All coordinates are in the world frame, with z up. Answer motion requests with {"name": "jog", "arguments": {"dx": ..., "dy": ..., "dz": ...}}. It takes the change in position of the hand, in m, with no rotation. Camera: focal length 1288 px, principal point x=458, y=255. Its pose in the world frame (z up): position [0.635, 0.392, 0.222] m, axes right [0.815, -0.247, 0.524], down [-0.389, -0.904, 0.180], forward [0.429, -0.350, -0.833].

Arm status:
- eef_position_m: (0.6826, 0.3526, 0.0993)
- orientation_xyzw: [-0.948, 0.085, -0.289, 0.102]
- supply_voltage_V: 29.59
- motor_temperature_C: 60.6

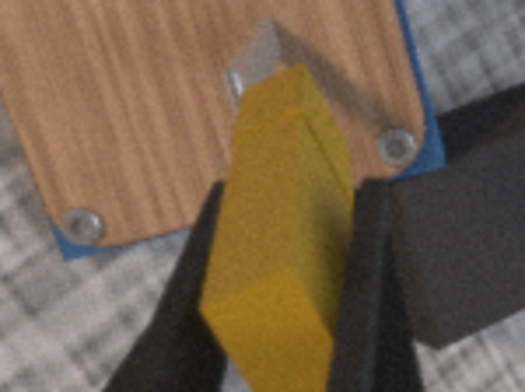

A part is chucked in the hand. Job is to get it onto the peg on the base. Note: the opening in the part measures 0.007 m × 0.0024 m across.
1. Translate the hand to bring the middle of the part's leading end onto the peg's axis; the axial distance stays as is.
{"name": "jog", "arguments": {"dx": -0.0058, "dy": 0.0050, "dz": -0.0036}}
